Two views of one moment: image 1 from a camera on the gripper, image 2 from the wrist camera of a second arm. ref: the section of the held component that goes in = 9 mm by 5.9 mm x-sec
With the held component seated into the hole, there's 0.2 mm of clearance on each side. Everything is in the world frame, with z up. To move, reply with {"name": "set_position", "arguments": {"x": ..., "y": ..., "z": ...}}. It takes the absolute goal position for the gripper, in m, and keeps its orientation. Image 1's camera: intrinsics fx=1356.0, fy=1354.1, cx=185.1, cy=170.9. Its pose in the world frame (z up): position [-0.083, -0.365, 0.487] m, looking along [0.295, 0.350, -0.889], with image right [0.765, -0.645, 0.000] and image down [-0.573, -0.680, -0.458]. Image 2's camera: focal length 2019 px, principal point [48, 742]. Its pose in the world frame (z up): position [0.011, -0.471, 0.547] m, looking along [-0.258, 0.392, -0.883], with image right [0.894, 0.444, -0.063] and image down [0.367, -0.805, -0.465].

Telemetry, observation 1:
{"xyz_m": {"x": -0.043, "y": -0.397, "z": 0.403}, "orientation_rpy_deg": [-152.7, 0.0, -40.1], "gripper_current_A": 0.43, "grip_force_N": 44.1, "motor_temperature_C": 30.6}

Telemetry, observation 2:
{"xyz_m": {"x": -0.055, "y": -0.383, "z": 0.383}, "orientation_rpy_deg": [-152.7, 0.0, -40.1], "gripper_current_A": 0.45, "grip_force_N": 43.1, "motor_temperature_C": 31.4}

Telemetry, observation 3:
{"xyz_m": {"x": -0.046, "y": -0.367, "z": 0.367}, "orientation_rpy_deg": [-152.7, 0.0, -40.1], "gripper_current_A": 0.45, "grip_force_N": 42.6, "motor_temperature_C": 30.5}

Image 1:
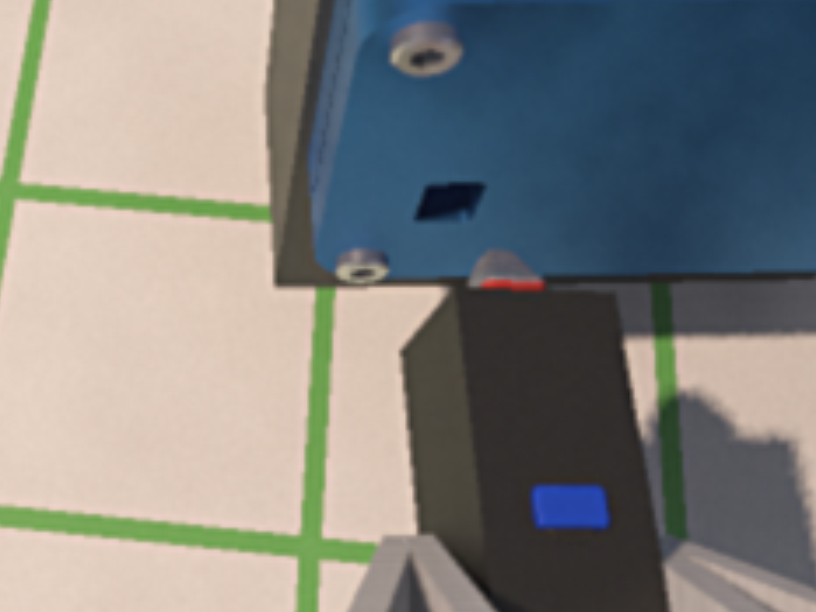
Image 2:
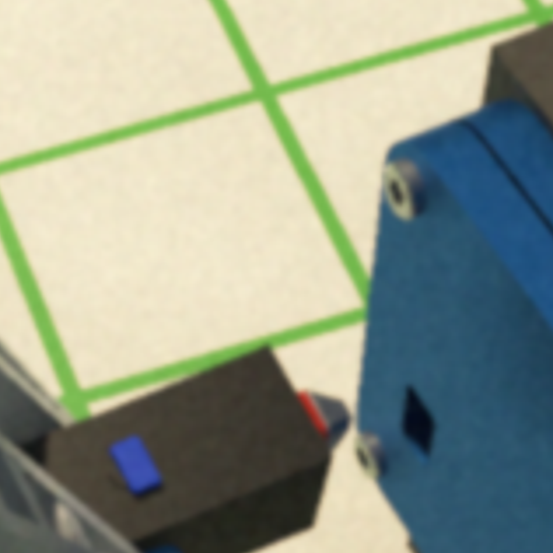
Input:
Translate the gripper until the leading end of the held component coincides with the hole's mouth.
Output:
{"name": "set_position", "arguments": {"x": -0.040, "y": -0.358, "z": 0.357}}
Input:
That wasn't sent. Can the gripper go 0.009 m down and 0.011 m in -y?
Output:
{"name": "set_position", "arguments": {"x": -0.046, "y": -0.378, "z": 0.358}}
